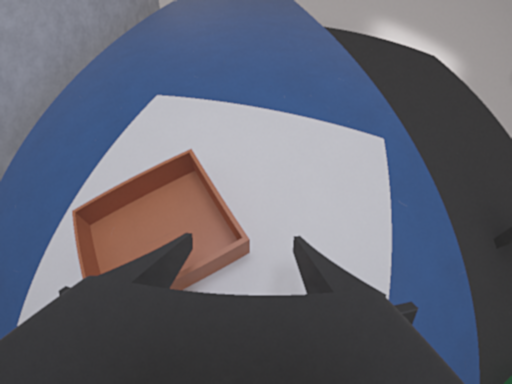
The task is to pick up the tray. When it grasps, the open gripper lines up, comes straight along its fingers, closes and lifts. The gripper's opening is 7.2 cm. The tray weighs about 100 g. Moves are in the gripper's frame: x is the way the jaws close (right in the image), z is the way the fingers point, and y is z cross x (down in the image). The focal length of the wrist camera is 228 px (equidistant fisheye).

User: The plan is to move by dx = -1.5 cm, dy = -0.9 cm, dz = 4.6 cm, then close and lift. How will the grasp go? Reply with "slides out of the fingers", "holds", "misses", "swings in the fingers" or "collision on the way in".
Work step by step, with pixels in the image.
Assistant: Open fingertips: (190, 213) and (269, 216)
Their height above the table: 1.7 cm
Way in: clear.
The fingers overlap it by 2.6 cm from their tips.
Width at the pads: 2.3 cm
Once gripped, the pads press on it head-on.
Weight: about 100 g
Center of mass: (151, 235)
The pads can hold that.
Answer: holds
